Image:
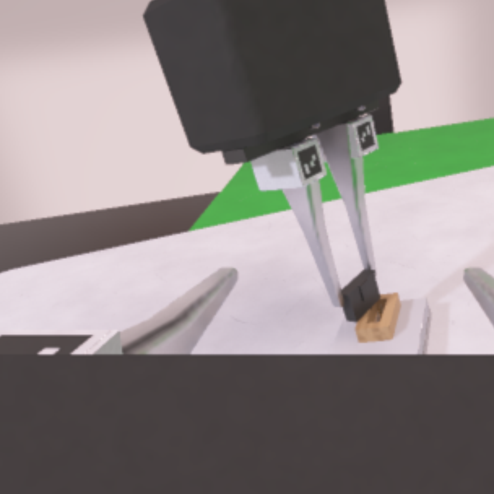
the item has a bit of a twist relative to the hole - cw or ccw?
cw

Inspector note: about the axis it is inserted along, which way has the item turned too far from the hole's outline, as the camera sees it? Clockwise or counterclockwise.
clockwise

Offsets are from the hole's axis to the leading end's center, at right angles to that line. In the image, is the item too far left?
Yes
